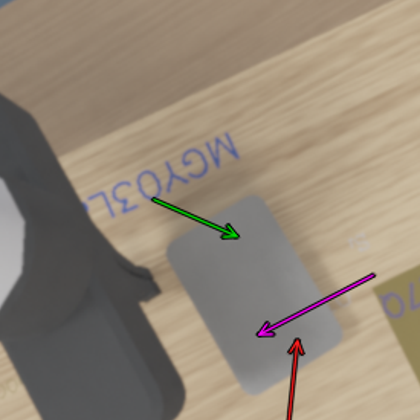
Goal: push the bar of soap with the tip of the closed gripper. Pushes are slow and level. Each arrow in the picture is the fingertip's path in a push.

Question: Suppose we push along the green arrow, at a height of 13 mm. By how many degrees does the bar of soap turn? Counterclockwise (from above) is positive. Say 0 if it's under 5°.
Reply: -10
